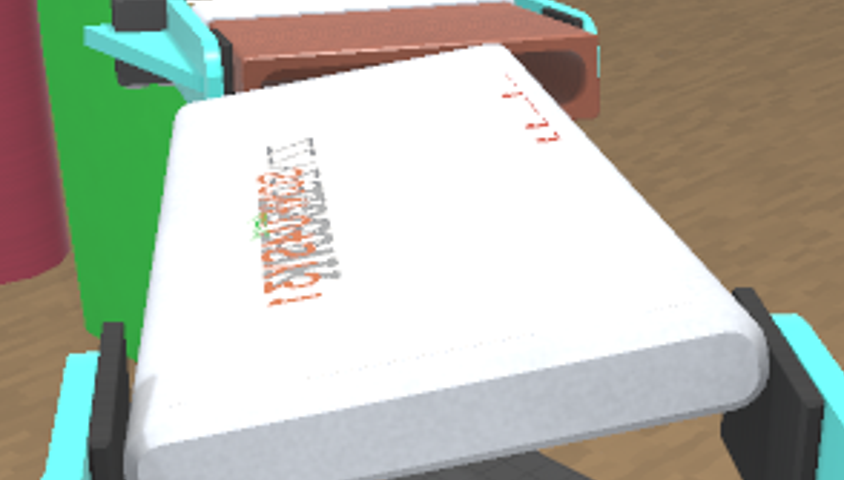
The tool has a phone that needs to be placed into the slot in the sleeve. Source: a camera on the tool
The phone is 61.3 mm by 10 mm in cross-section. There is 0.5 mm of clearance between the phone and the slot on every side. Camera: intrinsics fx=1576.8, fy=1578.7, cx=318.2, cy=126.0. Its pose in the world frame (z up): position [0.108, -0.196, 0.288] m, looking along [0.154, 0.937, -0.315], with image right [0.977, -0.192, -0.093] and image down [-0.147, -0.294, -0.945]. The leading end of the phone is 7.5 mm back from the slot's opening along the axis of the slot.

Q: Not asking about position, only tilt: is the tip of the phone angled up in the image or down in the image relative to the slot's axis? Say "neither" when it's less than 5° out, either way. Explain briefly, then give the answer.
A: Tip at (344, 98)
50 mm back along its center line: (368, 172)
If it were straight, that would be at (411, 155)
The difference has a component of 16.5 px down in the image
At about 6.65 px/mm, that's 16.5 / 6.65 = 2.5 mm
Its tail end leans asin(2.5 / 50) = 3° that way, so its tip points up in the image
Final answer: neither
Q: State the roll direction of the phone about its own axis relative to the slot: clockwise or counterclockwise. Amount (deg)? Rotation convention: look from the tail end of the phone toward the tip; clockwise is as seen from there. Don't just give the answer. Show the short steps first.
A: Across its tip, its midline runs from (184, 130) to (504, 67)
Matched to the slot, that would run from (181, 106) to (506, 91)
So it's rolled about 9° counterclockwise
Final answer: Counterclockwise, 9°
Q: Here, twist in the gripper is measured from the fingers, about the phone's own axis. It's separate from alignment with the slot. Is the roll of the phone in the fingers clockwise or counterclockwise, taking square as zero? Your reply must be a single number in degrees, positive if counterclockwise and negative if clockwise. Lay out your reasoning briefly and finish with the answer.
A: Across its tip, its midline runs from (184, 130) to (504, 67)
Square in the fingers, that would run from (181, 106) to (506, 91)
So it's rolled about 9° counterclockwise
Final answer: 9
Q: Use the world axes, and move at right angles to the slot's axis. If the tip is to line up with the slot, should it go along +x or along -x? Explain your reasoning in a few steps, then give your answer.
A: Move right ≈ 16.7 mm, along [0.99, -0.01, -0.12]
Move down in the image ≈ -0.1 mm, along [-0.12, -0.11, -0.99]
x: 16.7 × 0.99 + -0.1 × -0.12 = 16.5 mm
Final answer: +x
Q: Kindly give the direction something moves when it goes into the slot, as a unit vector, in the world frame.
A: [0.00, 0.99, -0.12]
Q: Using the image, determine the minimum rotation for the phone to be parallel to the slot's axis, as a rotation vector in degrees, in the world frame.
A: [-2, 1, 7]
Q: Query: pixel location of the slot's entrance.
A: (425, 89)
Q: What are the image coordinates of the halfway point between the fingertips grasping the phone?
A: (430, 378)
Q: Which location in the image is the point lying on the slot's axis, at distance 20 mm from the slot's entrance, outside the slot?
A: (454, 107)
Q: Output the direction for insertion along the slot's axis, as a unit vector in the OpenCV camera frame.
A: [-0.18, -0.18, 0.97]
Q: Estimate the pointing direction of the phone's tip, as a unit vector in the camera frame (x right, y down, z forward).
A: [-0.05, -0.23, 0.97]
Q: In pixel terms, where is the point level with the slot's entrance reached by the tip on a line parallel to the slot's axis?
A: (336, 92)
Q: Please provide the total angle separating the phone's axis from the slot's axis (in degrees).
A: 8°
